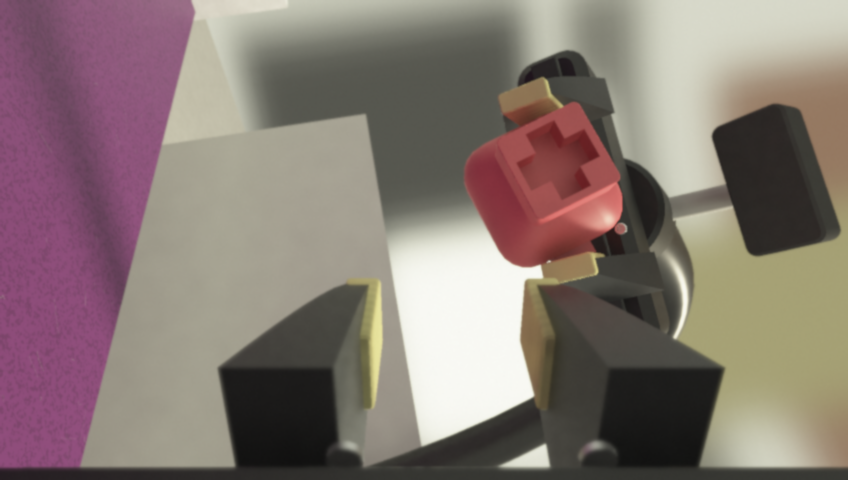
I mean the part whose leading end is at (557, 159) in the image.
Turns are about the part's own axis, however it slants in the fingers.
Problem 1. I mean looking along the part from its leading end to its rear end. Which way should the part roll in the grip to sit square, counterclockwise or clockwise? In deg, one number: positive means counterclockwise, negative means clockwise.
-14
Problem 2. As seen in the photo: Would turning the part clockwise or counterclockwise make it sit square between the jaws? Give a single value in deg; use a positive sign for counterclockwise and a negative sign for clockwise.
-14
